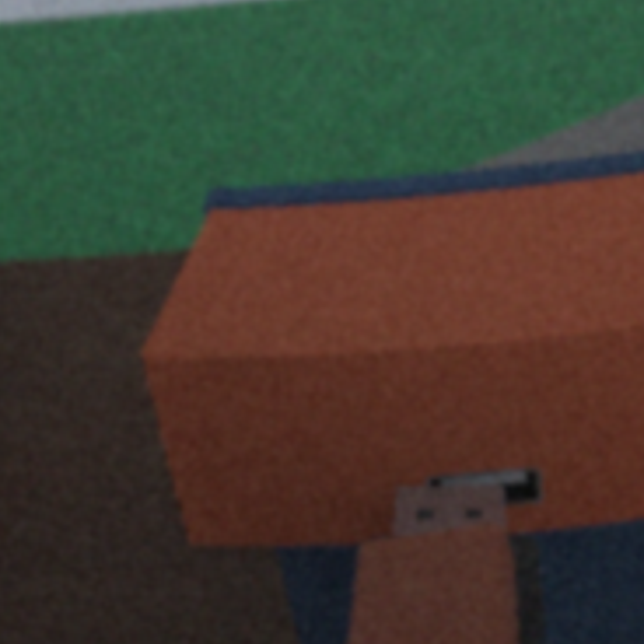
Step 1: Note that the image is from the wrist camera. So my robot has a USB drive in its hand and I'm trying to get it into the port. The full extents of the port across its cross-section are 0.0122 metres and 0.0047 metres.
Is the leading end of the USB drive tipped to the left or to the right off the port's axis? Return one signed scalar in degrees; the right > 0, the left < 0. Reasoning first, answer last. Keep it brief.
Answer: Leading end at (450,499)
10 mm back along its center line: (450,552)
If it were straight, that would be at (450,552)
The difference has a component of 0.0 px to the left
At about 9.39 px/mm, that's 0.0 / 9.39 = 0.0 mm
Its tail end leans asin(0.0 / 10) = 0° that way
Answer: 0
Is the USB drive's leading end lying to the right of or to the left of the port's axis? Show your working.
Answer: Leading end at (450,499), port at (485,490)
Gap along the axis ≈ 2.0 mm
Pushed straight in, it lands at (450,488)
Its miss has a component of 34.3 px to the left
Scale that way ≈ 8.68 px/mm
Offset = 34.3 / 8.68 = 4.0 mm
Answer: Left
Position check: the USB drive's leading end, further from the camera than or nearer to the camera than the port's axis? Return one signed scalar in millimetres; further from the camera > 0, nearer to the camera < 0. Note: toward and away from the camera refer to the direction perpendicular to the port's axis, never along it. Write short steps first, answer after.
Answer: Leading end at (450,499), port at (485,490)
Gap along the axis ≈ 2.0 mm
Pushed straight in, it lands at (450,488)
Its miss has a component of 1.6 px nearer to the camera
Scale that way ≈ 6.33 px/mm
Offset = 1.6 / 6.33 = 0.3 mm
Answer: -0.3
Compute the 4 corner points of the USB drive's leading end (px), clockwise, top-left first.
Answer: (396,485), (503,482), (503,511), (399,513)
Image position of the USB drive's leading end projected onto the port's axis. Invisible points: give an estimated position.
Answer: (485,500)
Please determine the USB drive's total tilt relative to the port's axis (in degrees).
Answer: 0°
